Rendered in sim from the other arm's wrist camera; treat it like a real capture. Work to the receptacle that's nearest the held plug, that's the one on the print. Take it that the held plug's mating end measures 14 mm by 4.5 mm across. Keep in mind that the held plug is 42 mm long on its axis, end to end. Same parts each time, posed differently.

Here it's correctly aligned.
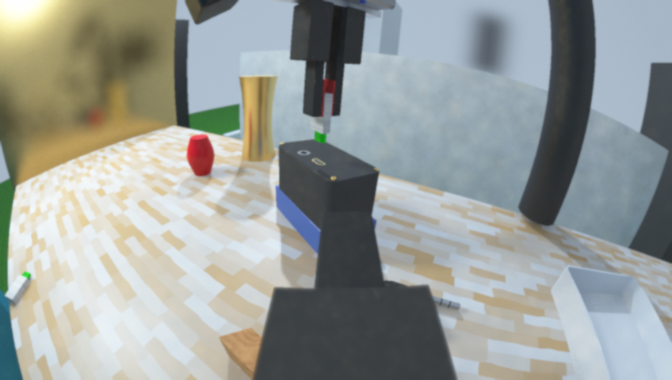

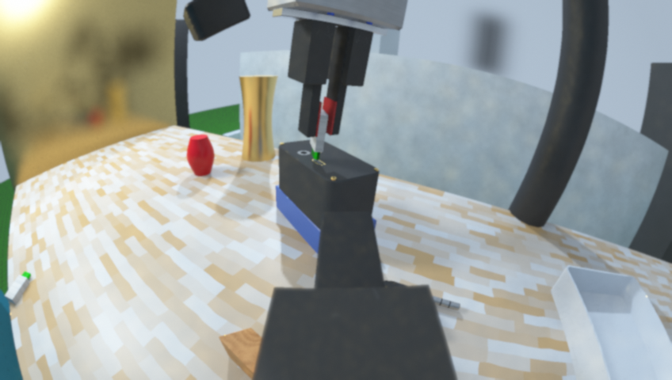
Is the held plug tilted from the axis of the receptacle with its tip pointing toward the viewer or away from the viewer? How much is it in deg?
6 degrees away
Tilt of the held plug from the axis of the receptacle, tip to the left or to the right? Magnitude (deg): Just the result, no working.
4 degrees left
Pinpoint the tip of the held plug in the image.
(315, 156)
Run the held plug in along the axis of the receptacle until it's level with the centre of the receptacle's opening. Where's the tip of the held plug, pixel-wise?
(314, 160)
